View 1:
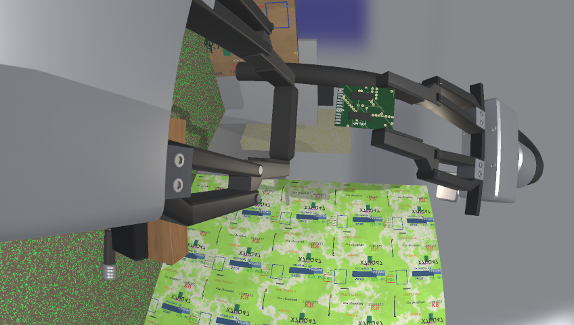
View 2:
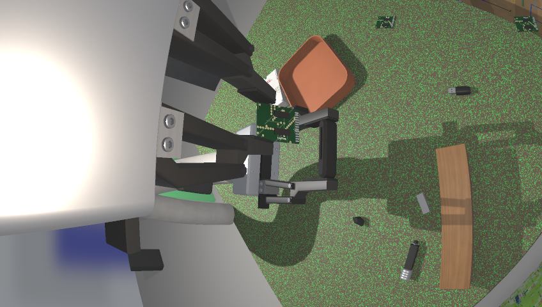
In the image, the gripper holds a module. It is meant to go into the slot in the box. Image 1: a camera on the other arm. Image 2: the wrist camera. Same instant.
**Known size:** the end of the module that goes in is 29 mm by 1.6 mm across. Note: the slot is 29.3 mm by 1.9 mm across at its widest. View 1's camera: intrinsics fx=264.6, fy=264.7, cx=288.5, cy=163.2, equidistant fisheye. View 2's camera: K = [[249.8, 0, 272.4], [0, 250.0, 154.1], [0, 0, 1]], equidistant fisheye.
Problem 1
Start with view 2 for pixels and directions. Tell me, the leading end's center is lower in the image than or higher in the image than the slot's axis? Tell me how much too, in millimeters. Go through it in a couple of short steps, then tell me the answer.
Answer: Leading end at (298, 126), slot at (321, 143)
Gap along the axis ≈ 28.1 mm
Pushed straight in, it lands at (322, 133)
Its miss has a component of 9.9 px toward the top of the picture
Scale that way ≈ 1.11 px/mm
Offset = 9.9 / 1.11 = 8.9 mm
Final answer: 8.9 mm higher
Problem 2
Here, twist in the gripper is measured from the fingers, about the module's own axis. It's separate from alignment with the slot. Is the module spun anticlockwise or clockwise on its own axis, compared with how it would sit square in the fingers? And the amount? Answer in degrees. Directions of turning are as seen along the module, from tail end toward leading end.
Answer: 6° anticlockwise
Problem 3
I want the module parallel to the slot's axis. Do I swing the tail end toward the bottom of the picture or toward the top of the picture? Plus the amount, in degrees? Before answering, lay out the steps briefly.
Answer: Leading end at (298, 126)
30 mm back along its center line: (267, 122)
If it were straight, that would be at (268, 119)
The difference has a component of 2.9 px toward the bottom of the picture
At about 1.3 px/mm, that's 2.9 / 1.3 = 2.2 mm
Its tail end leans asin(2.2 / 30) = 4° that way, so its leading end points toward the top of the picture
Final answer: 4° up
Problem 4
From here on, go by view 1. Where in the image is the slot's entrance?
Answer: (296, 117)
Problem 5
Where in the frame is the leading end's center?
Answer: (336, 105)
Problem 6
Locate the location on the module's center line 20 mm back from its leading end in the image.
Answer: (365, 107)
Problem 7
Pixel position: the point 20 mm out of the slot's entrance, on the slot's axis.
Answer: (324, 117)
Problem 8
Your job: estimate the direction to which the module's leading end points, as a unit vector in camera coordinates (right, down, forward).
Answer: [-0.94, -0.12, 0.33]
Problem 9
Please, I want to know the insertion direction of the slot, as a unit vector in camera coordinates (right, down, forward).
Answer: [-0.96, -0.06, 0.28]
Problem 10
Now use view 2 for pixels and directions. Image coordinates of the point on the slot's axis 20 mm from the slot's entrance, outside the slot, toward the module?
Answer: (304, 139)
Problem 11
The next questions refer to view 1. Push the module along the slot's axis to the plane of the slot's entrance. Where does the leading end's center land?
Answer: (297, 104)
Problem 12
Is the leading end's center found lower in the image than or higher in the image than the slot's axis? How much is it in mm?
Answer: 8.7 mm higher
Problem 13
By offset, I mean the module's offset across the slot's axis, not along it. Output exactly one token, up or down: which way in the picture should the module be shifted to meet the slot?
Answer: down
